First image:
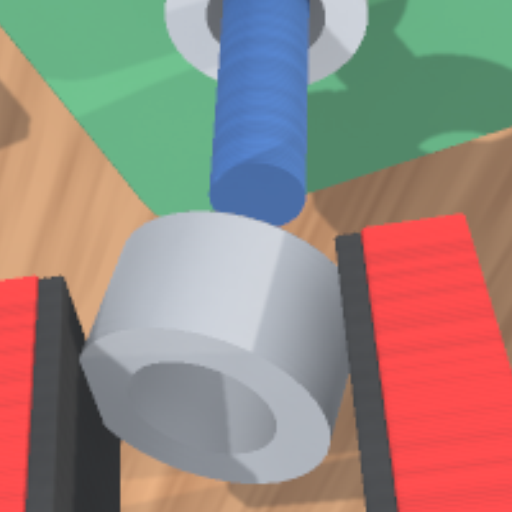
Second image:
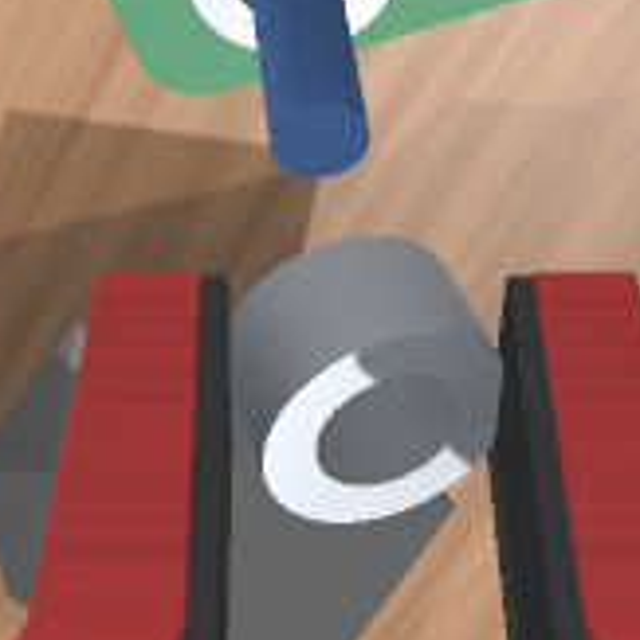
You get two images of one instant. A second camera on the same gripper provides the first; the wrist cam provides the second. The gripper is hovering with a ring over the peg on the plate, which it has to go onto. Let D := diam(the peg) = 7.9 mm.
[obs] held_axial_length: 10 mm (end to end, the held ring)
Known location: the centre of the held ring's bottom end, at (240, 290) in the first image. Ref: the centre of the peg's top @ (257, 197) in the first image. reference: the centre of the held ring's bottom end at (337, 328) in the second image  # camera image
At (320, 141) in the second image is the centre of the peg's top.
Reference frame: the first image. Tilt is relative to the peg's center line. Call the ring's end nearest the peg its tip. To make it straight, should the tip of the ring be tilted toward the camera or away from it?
The tip should be tilted 5° away from the camera.
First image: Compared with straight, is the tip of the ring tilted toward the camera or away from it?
The tip is tilted 5° toward the camera.
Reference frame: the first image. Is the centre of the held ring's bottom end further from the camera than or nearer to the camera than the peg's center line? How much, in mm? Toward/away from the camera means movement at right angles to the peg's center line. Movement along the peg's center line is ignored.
Nearer, 5 mm
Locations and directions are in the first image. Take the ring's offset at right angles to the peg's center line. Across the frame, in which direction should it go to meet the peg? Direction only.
right
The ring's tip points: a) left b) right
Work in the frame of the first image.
b
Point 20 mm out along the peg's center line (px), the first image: (247, 396)
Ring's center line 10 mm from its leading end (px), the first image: (203, 403)
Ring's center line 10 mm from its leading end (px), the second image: (387, 426)
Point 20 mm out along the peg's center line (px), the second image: (350, 332)
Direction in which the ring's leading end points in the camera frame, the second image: [-0.32, -0.58, 0.75]
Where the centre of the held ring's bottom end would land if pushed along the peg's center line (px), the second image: (316, 192)
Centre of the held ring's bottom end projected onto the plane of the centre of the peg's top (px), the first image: (248, 149)
